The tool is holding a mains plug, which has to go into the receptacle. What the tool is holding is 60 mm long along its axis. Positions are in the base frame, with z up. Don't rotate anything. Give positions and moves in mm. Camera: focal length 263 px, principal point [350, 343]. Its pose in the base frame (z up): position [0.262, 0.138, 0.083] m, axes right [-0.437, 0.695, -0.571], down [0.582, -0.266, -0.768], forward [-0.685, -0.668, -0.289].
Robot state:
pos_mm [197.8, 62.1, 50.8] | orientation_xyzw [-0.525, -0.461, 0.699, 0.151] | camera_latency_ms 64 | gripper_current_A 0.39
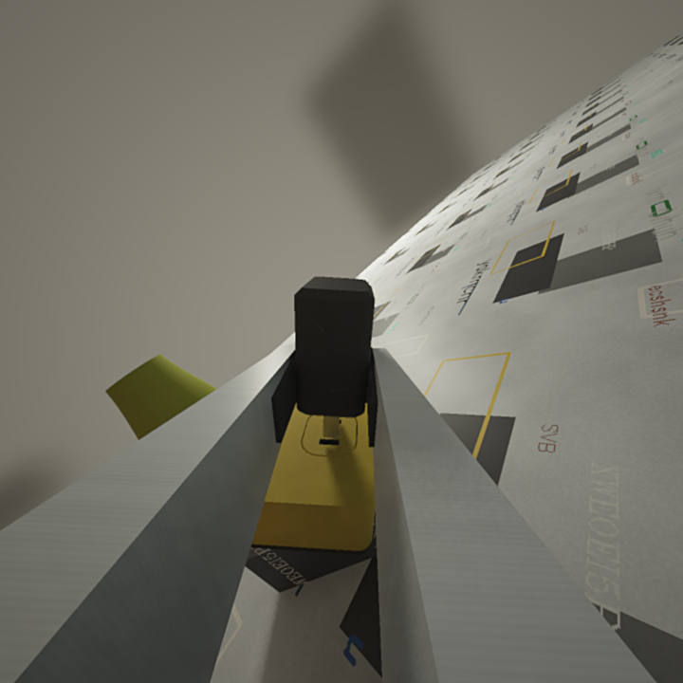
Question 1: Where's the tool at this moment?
[197.8, 62.1, 50.8]
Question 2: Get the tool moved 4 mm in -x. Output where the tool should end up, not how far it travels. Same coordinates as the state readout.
[193.8, 62.1, 50.8]
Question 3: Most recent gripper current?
0.39 A
